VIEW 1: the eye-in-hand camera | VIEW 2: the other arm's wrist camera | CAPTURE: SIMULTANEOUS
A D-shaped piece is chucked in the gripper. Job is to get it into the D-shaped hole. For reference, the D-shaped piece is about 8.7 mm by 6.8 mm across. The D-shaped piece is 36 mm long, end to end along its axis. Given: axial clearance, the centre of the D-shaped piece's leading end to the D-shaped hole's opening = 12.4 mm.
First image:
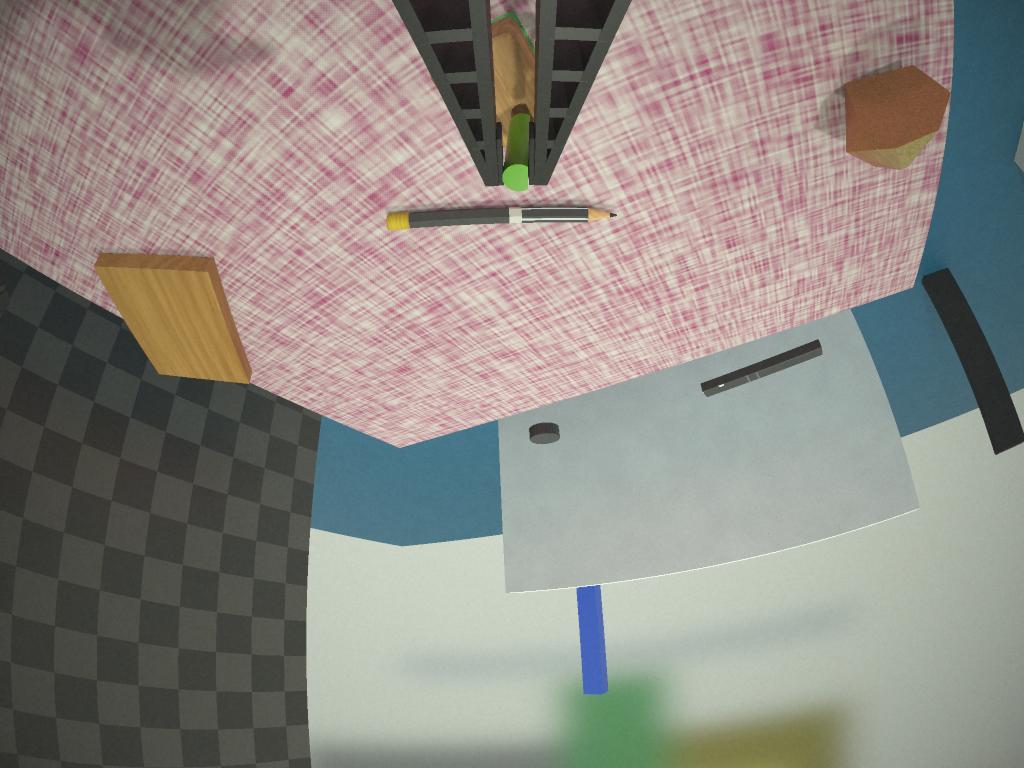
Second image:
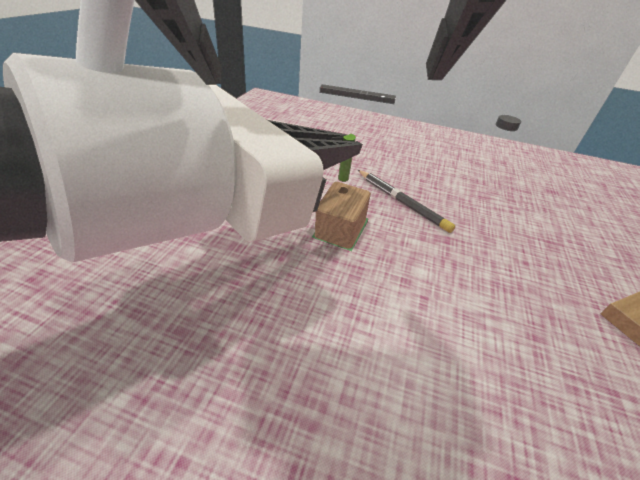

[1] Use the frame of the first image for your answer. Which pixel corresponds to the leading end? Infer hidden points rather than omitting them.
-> (522, 125)
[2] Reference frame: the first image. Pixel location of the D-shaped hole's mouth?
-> (523, 114)
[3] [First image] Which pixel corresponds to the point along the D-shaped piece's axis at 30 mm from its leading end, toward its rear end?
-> (519, 167)
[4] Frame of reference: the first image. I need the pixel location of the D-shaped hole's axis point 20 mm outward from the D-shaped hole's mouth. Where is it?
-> (524, 138)
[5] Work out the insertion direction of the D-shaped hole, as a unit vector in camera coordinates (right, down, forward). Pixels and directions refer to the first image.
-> [0.00, -0.83, 0.55]
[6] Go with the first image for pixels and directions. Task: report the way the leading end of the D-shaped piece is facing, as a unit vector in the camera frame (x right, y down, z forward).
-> [0.05, -0.83, 0.56]
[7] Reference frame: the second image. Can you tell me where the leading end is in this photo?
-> (343, 178)
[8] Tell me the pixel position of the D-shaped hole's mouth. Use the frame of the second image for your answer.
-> (342, 190)
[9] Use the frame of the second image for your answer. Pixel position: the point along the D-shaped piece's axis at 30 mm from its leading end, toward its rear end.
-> (348, 144)
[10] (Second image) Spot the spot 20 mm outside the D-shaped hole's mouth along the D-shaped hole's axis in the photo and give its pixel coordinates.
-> (345, 169)
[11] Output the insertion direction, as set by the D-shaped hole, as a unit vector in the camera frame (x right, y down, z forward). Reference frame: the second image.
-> [-0.04, 0.69, 0.72]
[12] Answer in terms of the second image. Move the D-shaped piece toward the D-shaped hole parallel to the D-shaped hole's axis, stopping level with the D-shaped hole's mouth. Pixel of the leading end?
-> (341, 191)
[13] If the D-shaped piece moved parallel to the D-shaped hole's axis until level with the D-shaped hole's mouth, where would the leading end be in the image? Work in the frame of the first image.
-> (521, 111)
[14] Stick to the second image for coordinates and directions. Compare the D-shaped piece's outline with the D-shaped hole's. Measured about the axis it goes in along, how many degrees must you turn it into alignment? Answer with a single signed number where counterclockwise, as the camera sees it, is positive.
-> +26 degrees
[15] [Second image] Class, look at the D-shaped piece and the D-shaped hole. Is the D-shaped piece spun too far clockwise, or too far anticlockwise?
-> clockwise
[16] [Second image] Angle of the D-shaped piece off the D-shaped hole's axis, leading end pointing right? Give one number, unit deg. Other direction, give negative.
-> -2
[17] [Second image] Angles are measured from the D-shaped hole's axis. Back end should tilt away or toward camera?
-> away
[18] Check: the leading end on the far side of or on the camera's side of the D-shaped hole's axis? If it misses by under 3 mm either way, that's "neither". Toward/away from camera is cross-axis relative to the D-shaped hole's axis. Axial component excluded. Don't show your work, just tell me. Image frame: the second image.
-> neither
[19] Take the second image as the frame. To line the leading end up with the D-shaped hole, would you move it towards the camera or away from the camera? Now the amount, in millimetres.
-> Away, 1.4 mm
